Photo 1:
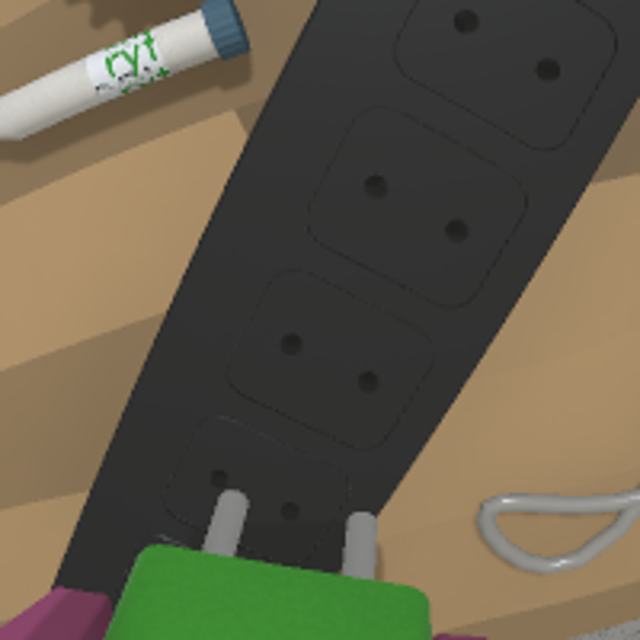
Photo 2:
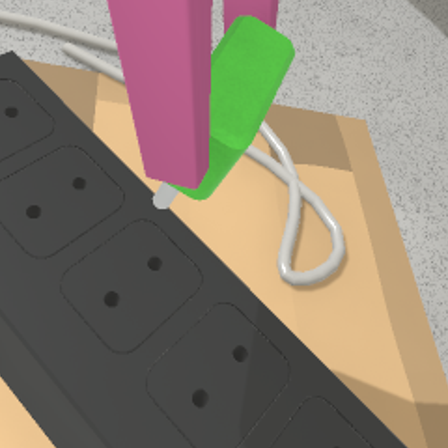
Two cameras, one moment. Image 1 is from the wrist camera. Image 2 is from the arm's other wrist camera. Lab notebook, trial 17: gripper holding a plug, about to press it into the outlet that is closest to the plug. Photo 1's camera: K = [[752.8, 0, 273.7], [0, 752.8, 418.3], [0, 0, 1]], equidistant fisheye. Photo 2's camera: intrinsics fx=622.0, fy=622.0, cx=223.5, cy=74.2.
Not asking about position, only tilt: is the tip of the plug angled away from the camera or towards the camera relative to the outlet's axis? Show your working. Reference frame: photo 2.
Tip at [177, 174]
30 mm back along its center line: [223, 104]
If it were straight, that would be at [214, 93]
The difference has a component of 5.3 px towards the camera
At about 3.12 px/mm, that's 5.3 / 3.12 = 1.7 mm
Its back end leans asin(1.7 / 30) = 3° that way, so its tip points away from the camera
Final answer: Away
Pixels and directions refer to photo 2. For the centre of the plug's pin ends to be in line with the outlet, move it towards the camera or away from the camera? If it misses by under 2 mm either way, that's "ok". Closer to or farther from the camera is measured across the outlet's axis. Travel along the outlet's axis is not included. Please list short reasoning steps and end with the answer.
Photo 2: tip at [177, 174], outlet at [134, 280]
Photo 1: tip at [298, 510], outlet at [330, 363]
Let g be the gap along the axis, d the offset away from photo 2's camera, and s the offset to the right in photo 2
s ≈ -1.7 mm
In photo 2 it looks 27.0 mm out along the axis: 0.49 g + 0.87 d + 0.01 s = 27.0
In photo 1 it looks -3.7 mm across the axis (right is positive): 1.0 d - 0.03 s = -3.7
Solving: g = 61.8 mm, d = -3.8 mm
Final answer: Away
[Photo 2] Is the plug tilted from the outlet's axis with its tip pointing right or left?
Left
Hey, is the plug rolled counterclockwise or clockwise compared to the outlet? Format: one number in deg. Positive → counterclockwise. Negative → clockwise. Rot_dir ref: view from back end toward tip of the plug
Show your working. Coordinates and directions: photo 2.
Across its tip, its midline runs from [170, 169] to [184, 178]
Matched to the outlet, that would run from [171, 168] to [182, 180]
So it's rolled about 20° counterclockwise
Final answer: 20
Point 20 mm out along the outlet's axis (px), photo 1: [328, 402]
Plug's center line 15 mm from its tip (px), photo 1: [284, 582]
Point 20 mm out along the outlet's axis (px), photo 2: [149, 248]
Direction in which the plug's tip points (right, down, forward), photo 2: [-0.39, 0.61, 0.69]
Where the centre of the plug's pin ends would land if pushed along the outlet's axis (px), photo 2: [124, 288]
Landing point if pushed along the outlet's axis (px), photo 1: [313, 355]
